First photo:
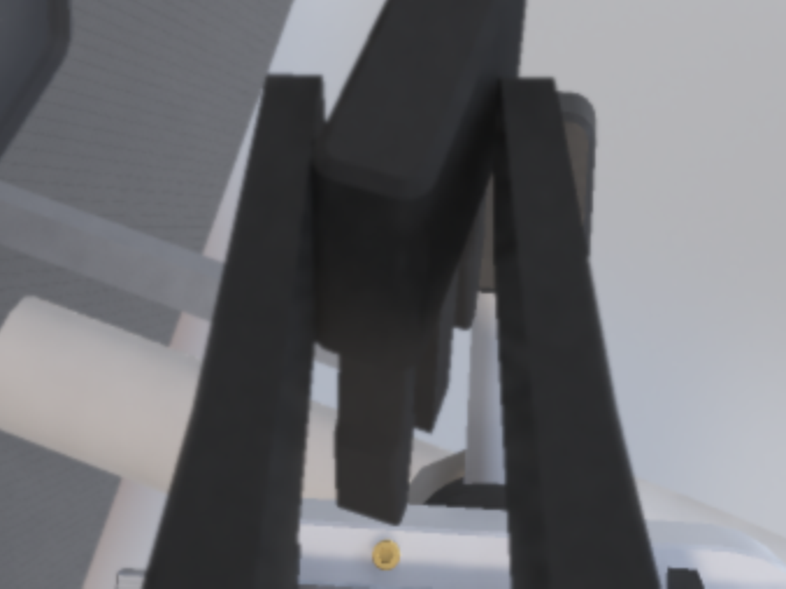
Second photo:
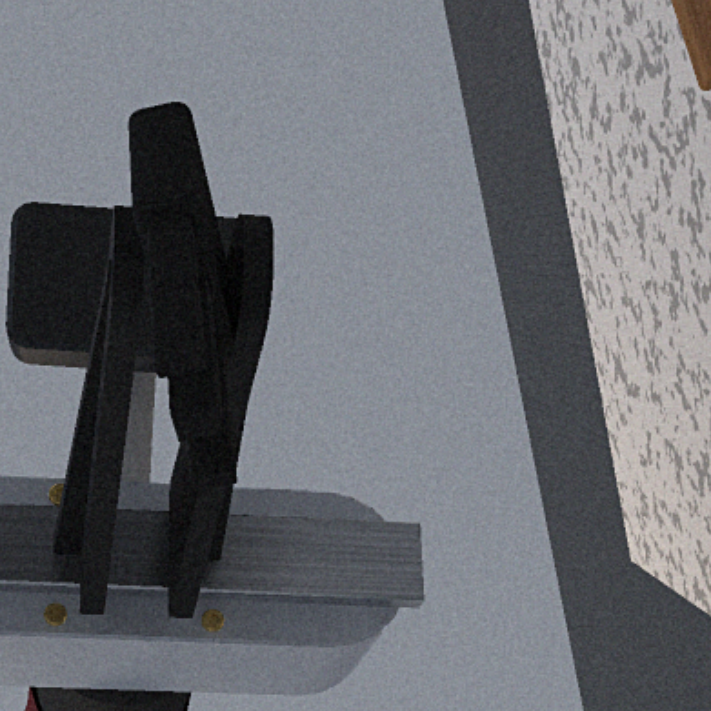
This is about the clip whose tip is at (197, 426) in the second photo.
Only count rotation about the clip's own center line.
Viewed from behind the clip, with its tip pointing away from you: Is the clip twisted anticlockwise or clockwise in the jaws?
clockwise
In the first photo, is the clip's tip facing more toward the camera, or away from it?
away
